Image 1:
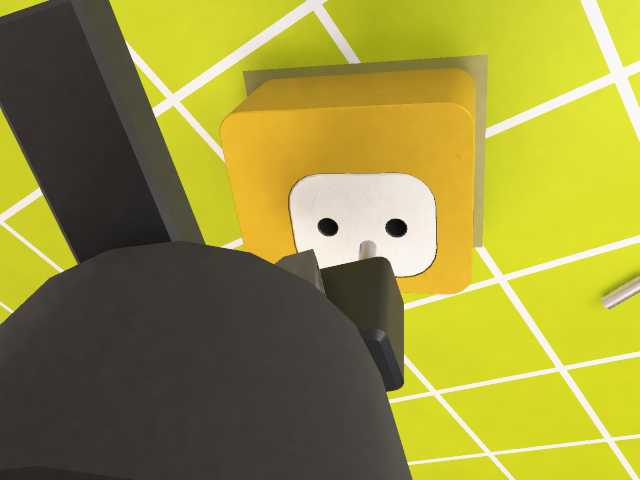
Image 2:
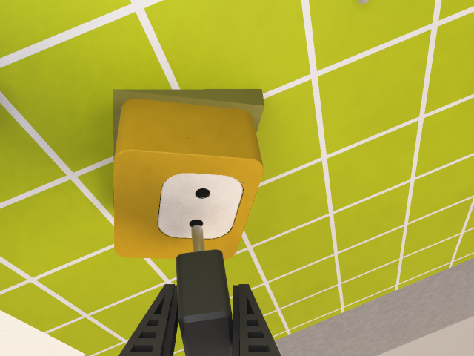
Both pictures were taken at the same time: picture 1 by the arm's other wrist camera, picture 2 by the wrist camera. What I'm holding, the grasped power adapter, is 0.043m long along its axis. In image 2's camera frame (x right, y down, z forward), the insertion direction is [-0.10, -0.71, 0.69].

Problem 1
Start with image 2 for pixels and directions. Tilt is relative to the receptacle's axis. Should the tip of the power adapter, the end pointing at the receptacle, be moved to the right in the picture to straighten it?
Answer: Yes
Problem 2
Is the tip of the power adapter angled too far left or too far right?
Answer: Too far left
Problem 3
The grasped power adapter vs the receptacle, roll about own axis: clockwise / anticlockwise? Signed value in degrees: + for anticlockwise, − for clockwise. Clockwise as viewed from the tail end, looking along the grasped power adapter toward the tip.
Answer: 12.1
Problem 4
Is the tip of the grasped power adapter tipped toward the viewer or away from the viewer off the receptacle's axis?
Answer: away
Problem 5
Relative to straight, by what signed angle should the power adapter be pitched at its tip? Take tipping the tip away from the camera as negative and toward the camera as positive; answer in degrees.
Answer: +6.1°
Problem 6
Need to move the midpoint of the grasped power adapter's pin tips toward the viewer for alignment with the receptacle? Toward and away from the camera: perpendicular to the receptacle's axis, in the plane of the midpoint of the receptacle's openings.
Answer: yes
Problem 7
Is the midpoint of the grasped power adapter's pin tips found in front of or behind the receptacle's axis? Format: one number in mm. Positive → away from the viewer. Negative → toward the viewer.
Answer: 4.9
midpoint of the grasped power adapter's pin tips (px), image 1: (332, 254)
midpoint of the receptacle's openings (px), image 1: (361, 227)
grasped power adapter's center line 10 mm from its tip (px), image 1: (328, 277)
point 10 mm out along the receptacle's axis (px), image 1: (354, 246)
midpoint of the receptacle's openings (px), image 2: (199, 209)
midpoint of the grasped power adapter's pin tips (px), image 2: (198, 245)
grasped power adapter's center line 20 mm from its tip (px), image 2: (203, 287)
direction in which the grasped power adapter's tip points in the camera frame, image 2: [-0.14, -0.63, 0.76]
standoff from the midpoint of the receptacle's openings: 14.3 mm
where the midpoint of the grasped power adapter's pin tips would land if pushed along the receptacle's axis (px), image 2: (197, 217)
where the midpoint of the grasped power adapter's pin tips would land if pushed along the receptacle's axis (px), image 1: (343, 226)
